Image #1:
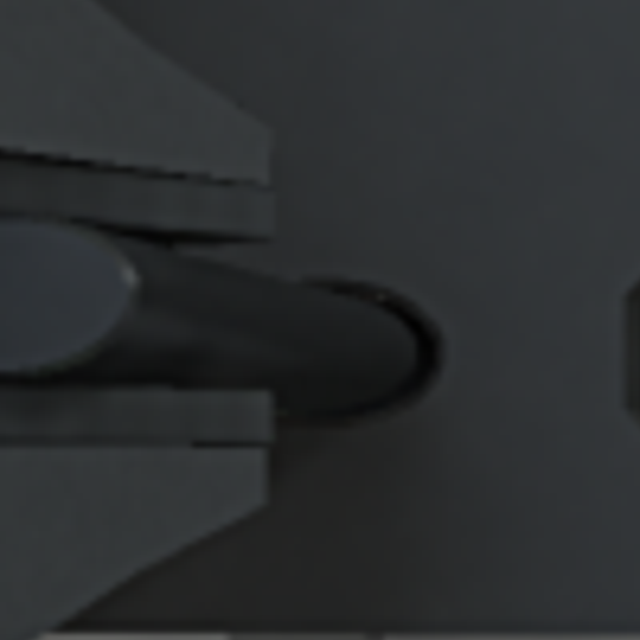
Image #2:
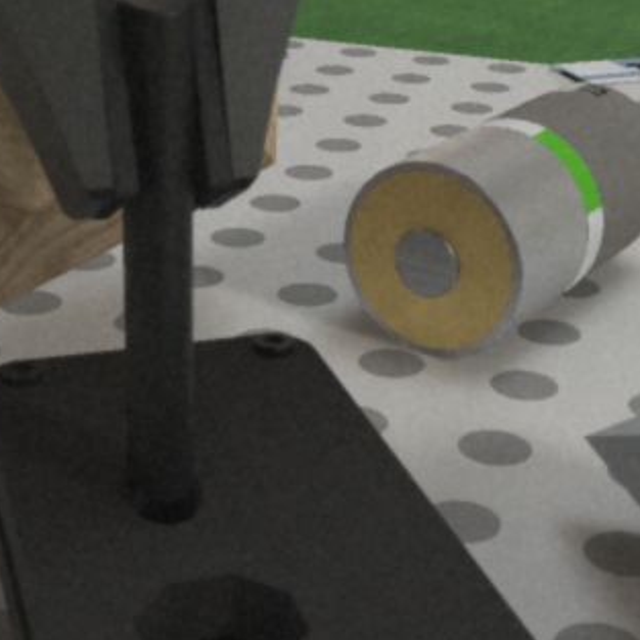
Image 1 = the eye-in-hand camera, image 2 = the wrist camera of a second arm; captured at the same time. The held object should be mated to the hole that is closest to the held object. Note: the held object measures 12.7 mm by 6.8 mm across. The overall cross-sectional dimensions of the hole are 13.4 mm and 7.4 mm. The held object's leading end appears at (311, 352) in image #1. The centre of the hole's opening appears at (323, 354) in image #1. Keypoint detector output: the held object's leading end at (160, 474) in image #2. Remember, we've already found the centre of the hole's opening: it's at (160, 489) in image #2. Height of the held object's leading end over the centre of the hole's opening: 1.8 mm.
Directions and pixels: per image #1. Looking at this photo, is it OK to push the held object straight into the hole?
Yes. It's lined up and straight, so push it straight in.
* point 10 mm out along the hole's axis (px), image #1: (278, 346)
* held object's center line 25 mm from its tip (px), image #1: (184, 330)
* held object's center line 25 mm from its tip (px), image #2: (158, 262)
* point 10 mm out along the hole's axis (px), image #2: (159, 408)
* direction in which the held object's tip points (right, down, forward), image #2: [-0.03, 0.92, 0.40]
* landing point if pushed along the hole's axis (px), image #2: (160, 488)
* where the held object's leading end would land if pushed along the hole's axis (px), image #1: (318, 354)
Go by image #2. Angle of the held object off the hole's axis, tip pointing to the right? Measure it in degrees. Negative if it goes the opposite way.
0
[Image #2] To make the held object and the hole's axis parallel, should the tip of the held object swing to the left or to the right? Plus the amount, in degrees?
0 deg
